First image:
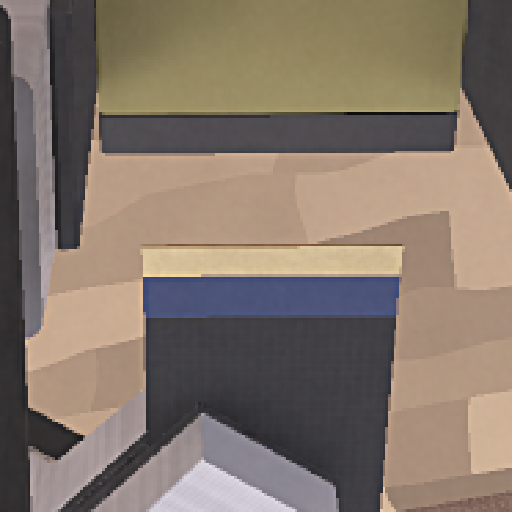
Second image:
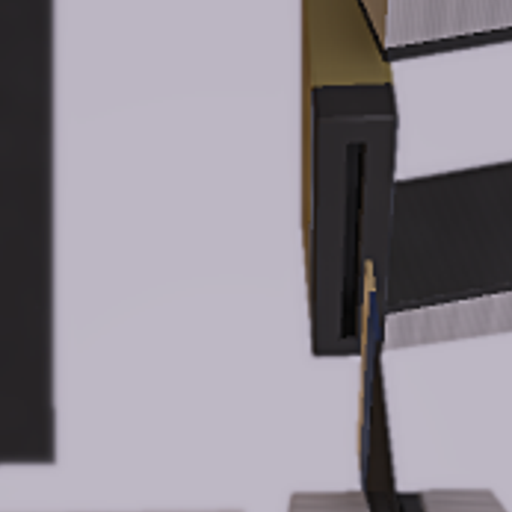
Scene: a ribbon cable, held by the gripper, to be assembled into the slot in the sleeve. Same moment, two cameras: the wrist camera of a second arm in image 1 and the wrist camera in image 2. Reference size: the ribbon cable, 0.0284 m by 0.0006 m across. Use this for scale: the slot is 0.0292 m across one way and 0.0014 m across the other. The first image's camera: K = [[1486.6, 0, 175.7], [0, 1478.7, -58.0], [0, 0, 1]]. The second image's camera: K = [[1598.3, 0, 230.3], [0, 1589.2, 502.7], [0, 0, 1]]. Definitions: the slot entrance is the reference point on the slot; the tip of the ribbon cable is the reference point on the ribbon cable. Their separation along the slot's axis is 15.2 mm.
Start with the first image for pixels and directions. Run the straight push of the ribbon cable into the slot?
Yes. It's lined up and straight, so push it straight in.
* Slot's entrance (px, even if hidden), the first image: [275, 131]
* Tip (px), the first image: [272, 245]
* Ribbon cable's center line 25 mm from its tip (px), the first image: [267, 411]
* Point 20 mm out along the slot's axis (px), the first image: [271, 279]
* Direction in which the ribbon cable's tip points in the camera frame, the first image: [-0.01, -0.88, -0.48]
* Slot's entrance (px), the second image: [352, 249]
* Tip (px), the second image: [363, 358]
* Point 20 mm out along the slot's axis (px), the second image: [367, 394]
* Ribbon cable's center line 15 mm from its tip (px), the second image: [376, 477]
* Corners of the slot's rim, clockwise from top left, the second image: [349, 145], [363, 145], [354, 339], [342, 339]
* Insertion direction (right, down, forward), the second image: [-0.03, -0.82, 0.58]
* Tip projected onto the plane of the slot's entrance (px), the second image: [351, 249]
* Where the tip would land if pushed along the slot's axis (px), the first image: [275, 131]
